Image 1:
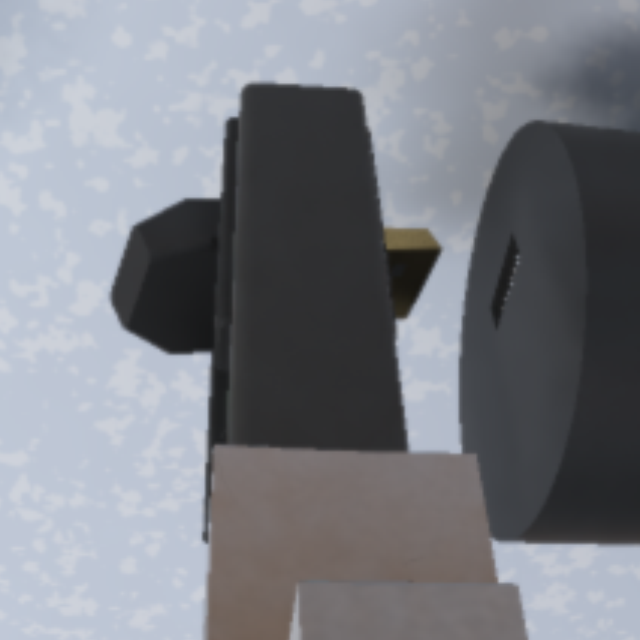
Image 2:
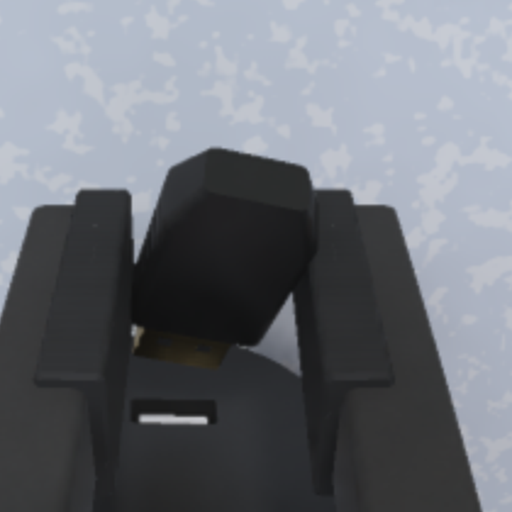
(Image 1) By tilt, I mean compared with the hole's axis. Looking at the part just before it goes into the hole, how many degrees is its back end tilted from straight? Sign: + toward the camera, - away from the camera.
+26°
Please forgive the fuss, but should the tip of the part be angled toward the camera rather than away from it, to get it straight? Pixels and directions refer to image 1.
Yes
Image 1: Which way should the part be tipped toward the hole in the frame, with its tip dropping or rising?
dropping
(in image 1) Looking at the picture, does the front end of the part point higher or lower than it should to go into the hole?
higher
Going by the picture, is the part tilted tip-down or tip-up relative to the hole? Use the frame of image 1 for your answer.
tip-up
